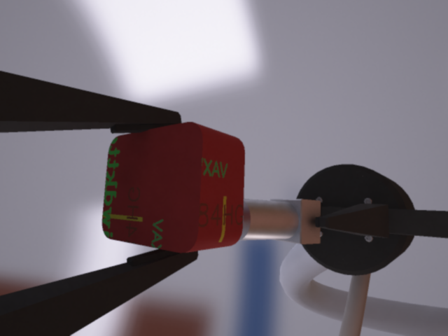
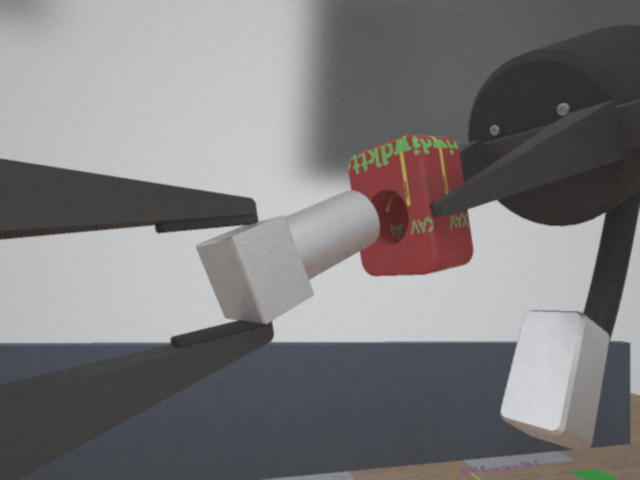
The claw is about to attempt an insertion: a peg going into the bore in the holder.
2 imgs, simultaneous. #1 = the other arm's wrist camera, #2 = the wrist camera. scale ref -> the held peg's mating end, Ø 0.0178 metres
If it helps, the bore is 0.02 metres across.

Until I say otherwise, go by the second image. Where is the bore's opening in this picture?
[386, 217]
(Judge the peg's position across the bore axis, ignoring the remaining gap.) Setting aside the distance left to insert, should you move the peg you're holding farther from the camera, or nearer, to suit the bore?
Farther
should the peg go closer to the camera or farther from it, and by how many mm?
farther from the camera, 11.1 mm
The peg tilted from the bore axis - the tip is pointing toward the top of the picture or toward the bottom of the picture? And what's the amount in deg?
up, 15 degrees
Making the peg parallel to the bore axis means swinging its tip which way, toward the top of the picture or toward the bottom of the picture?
down
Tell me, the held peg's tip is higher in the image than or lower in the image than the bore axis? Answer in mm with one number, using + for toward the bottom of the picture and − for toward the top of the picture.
-1.2
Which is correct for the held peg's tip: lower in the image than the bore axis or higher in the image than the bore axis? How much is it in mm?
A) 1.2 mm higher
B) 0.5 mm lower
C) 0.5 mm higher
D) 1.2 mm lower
A
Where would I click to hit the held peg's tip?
[360, 216]
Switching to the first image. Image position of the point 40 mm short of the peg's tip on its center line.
[294, 220]
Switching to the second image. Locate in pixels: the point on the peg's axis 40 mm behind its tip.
[252, 270]
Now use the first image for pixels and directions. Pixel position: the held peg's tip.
[232, 218]
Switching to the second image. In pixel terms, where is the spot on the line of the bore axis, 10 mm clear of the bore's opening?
[366, 219]
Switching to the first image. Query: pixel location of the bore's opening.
[198, 189]
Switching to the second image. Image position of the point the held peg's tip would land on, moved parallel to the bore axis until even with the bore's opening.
[410, 211]
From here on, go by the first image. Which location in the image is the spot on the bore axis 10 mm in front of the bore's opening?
[215, 190]
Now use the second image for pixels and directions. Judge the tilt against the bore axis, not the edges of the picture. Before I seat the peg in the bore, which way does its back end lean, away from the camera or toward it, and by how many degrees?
Toward the camera, by 2 degrees.
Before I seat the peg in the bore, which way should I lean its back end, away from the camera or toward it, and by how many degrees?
Away from the camera, by 2 degrees.
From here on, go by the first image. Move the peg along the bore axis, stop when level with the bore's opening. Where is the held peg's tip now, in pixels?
[195, 219]
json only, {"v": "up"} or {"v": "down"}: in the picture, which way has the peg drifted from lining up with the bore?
{"v": "down"}
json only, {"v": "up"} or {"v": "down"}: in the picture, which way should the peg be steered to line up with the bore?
{"v": "up"}
